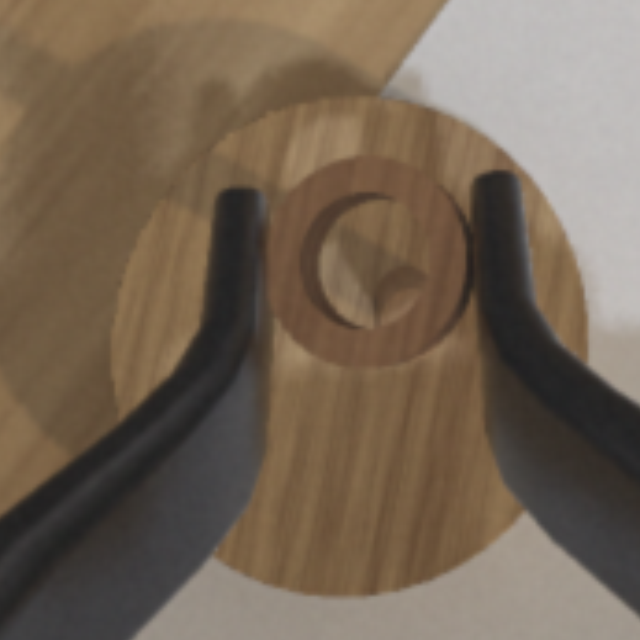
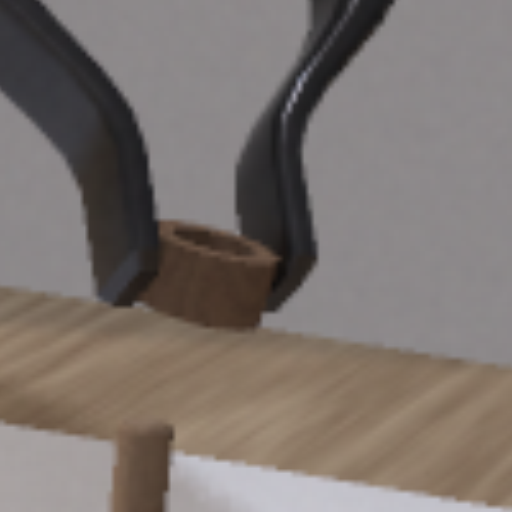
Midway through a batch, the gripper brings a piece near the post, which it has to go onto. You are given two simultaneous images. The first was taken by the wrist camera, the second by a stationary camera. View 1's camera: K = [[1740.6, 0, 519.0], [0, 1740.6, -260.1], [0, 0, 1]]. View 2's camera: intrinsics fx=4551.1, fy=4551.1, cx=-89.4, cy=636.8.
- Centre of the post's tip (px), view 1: (411, 320)
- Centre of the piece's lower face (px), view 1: (380, 264)
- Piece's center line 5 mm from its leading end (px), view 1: (372, 262)
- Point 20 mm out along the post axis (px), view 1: (415, 335)
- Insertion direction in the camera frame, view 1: [-0.08, 0.25, 0.96]
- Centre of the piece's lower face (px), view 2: (194, 309)
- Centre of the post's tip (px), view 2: (146, 422)
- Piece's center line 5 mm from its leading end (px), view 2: (204, 274)
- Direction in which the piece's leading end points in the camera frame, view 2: [-0.24, 0.92, 0.30]
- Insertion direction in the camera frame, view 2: [-0.08, 0.96, 0.28]
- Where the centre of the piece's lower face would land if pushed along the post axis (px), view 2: (182, 434)
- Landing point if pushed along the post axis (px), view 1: (380, 258)

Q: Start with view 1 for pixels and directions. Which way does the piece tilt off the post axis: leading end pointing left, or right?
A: Right

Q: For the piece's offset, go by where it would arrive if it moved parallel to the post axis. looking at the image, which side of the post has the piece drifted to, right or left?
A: left

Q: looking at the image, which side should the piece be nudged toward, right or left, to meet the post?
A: right

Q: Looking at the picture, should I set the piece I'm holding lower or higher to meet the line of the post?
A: lower

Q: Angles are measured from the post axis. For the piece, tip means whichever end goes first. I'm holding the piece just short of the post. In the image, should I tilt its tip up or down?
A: Up

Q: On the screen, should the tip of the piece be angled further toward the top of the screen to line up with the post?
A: Yes
